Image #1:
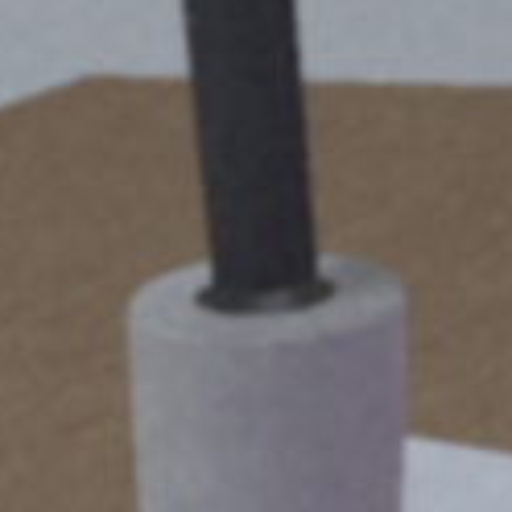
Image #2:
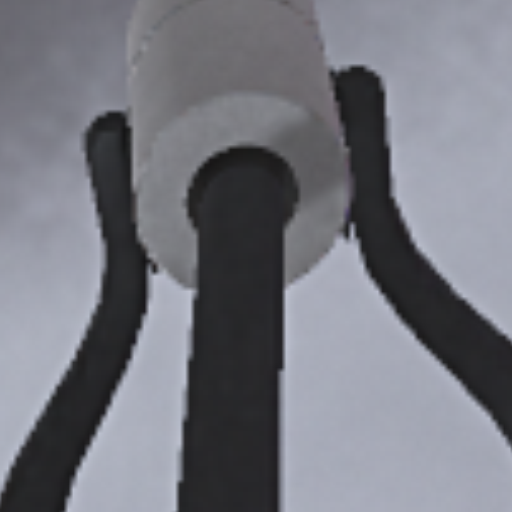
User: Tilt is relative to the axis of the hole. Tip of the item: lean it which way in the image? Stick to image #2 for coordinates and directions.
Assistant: Left
